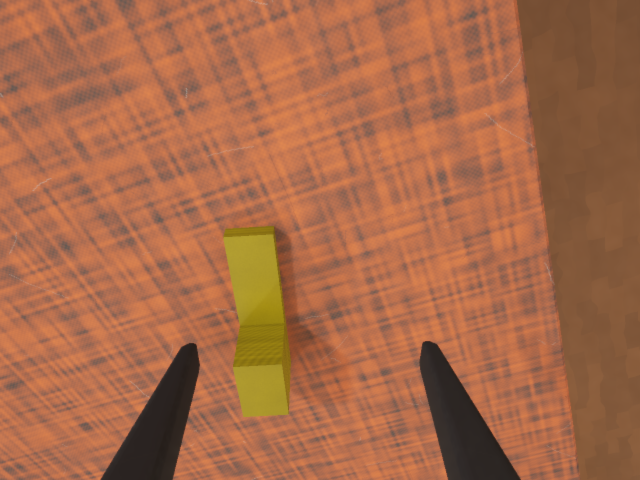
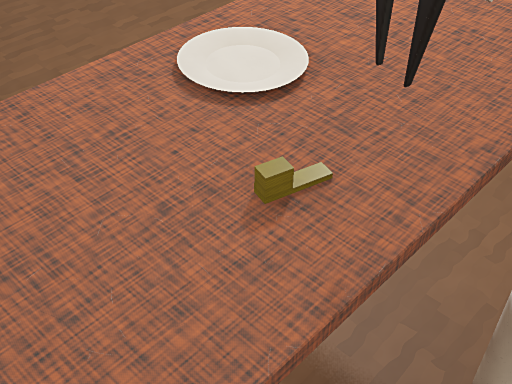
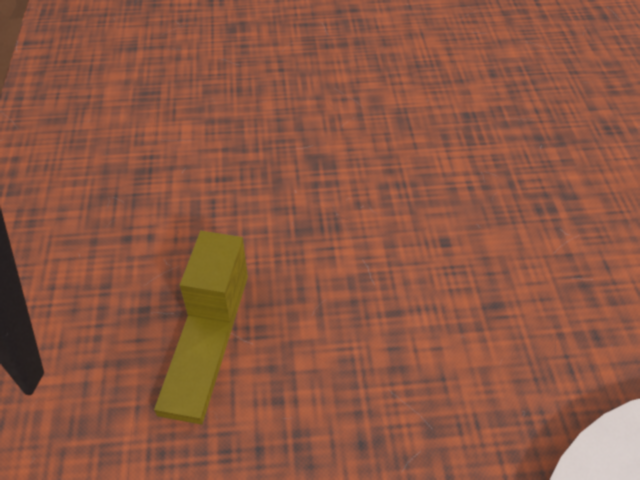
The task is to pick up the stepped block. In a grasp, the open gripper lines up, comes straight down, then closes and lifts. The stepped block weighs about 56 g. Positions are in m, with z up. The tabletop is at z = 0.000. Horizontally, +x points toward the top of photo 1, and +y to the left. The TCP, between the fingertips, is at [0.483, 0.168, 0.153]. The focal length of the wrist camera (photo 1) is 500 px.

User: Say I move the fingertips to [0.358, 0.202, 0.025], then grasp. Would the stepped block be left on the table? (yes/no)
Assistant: no

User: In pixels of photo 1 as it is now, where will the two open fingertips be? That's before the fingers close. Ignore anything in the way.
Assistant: [209, 352] and [298, 351]

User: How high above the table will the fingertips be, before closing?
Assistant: 0.025 m
